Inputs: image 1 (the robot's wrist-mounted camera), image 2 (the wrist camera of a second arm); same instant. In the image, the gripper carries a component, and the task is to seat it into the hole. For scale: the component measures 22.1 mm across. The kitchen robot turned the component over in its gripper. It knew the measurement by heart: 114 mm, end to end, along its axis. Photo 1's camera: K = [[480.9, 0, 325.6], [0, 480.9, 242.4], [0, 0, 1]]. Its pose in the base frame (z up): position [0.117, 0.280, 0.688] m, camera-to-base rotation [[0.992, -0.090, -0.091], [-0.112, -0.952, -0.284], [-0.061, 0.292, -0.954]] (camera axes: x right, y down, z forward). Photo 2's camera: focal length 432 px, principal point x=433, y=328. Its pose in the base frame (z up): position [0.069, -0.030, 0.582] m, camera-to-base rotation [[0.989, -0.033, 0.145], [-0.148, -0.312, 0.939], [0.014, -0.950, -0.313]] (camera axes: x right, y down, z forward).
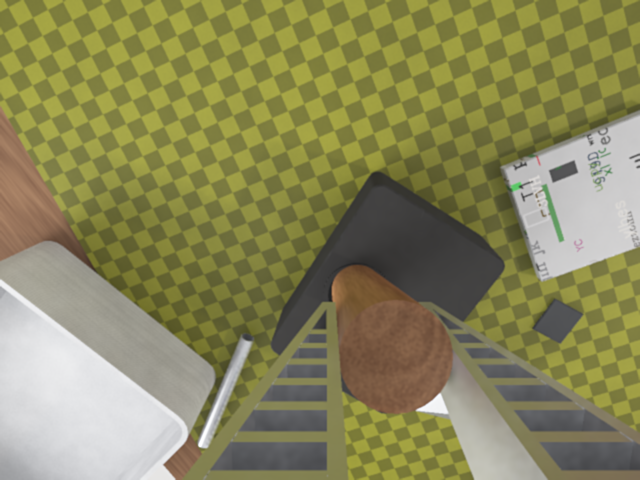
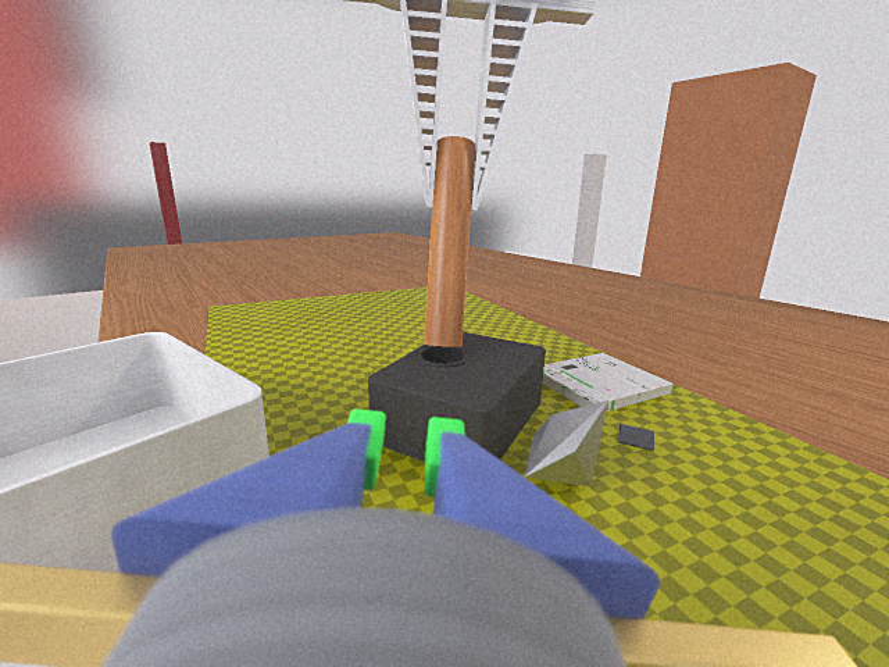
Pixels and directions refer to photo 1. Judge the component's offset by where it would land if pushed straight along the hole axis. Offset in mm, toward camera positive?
4.6 mm
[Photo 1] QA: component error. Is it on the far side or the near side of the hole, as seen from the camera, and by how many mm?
Near side, 4.6 mm
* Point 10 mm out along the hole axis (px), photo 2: x=443, y=338
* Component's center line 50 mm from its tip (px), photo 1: x=367, y=307
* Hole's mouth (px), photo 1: x=357, y=296
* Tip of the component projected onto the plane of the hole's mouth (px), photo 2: x=442, y=351
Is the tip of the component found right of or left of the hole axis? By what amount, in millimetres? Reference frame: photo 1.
Right, 0.1 mm
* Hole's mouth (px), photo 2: x=443, y=354
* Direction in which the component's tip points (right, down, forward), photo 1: [0.00, -0.01, 1.00]
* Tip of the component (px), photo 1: x=357, y=290
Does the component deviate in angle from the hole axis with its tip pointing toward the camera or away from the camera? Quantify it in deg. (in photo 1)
Away, 16°
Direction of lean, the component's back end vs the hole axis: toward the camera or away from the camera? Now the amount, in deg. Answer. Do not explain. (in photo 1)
Toward, 16°
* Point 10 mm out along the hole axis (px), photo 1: x=357, y=305
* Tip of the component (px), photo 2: x=442, y=345
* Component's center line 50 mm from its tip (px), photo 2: x=448, y=257
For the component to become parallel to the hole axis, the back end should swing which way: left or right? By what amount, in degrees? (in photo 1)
Left, 4°
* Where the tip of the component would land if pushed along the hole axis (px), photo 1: x=357, y=286
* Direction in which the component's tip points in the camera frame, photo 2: [-0.06, 1.00, 0.03]
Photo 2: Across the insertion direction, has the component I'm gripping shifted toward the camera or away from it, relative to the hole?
It has shifted away from the camera.
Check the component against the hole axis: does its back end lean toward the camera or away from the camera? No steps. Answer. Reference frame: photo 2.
Away
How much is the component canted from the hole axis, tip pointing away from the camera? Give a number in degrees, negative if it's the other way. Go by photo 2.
-16
